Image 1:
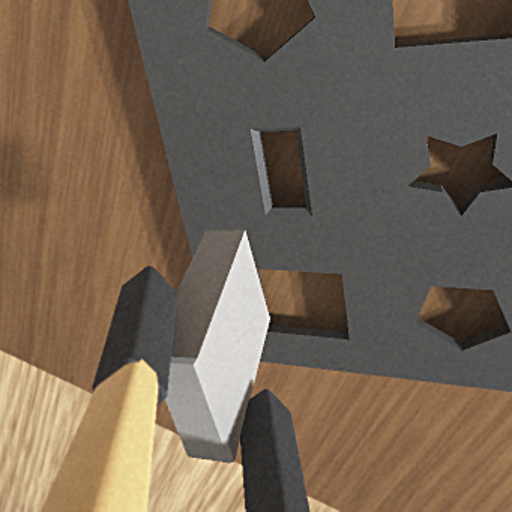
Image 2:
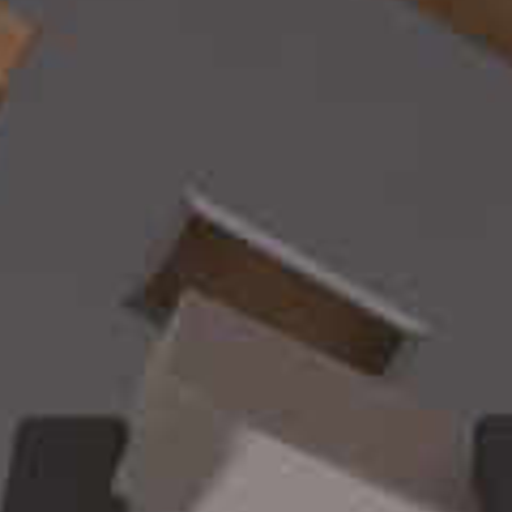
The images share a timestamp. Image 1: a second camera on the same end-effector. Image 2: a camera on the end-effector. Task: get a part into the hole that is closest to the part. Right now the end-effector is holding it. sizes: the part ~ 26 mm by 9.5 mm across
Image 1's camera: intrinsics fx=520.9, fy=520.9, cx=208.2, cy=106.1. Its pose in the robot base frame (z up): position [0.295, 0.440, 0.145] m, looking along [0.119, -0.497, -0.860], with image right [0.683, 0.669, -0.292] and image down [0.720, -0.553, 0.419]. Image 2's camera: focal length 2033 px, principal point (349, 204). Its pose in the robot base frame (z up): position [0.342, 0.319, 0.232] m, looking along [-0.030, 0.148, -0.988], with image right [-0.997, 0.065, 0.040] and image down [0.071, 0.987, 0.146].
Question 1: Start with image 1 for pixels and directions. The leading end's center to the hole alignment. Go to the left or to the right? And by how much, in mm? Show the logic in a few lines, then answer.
Leading end at (239, 273), hole at (282, 173)
Gap along the axis ≈ 44.8 mm
Pushed straight in, it lands at (274, 172)
Its miss has a component of 7.6 px to the left
Scale that way ≈ 3.29 px/mm
Offset = 7.6 / 3.29 = 2.3 mm
So: Right, 2.3 mm

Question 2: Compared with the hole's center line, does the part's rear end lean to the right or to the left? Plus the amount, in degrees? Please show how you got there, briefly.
Leading end at (239, 273)
30 mm back along its center line: (200, 386)
If it were straight, that would be at (200, 386)
The difference has a component of 0.0 px to the right
At about 5.49 px/mm, that's 0.0 / 5.49 = 0.0 mm
Its rear end leans asin(0.0 / 30) = 0° that way
So: 0 degrees

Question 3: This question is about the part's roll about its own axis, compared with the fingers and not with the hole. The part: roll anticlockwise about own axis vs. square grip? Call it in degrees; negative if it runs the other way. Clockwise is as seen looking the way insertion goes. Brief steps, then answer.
Across its leading end, its midline runs from (222, 273) to (255, 273)
Square in the fingers, that would run from (226, 279) to (252, 267)
So it's rolled about 26° clockwise
So: -26

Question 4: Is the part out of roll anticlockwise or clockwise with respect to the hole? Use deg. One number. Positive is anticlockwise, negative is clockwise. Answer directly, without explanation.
4
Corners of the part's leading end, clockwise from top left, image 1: (209, 231), (243, 230), (267, 314), (235, 313)
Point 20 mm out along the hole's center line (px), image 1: (269, 212)
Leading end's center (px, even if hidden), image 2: (294, 396)
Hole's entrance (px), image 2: (276, 316)
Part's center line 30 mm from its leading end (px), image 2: (300, 491)
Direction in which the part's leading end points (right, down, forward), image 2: [-0.04, -0.15, 0.99]
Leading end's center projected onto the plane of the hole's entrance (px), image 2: (289, 299)

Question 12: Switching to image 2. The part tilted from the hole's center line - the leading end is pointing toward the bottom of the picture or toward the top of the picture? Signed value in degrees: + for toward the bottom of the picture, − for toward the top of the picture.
0
